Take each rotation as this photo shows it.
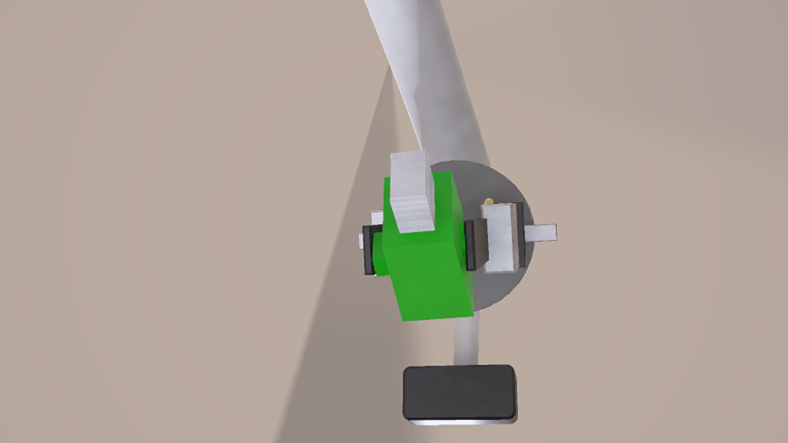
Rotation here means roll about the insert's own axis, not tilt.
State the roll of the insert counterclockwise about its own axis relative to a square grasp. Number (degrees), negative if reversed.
2
